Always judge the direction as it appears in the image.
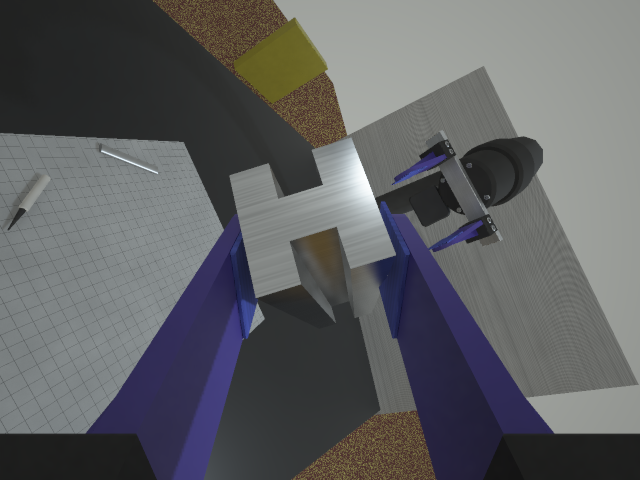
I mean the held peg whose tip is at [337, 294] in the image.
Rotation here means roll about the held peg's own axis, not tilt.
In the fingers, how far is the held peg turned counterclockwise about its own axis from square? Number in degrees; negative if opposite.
16
